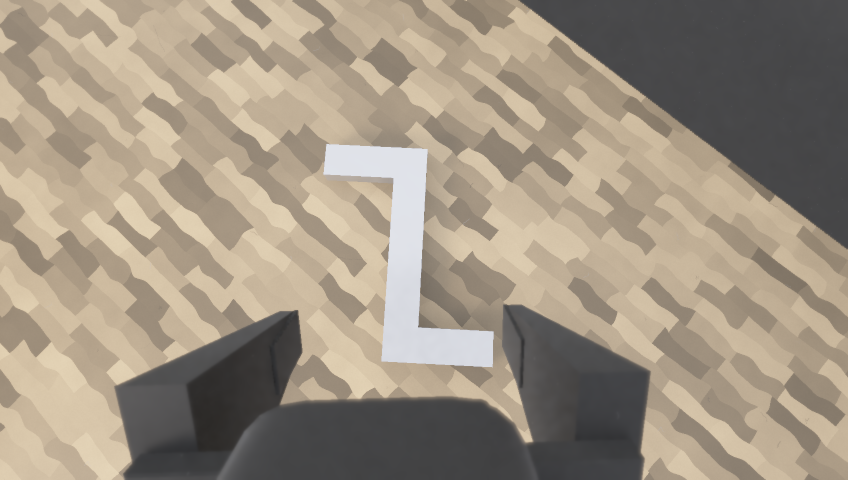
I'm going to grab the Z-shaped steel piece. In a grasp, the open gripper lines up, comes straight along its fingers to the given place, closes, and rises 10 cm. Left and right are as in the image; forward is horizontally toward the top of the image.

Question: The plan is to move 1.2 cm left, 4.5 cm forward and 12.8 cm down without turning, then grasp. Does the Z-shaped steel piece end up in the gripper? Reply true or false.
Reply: true
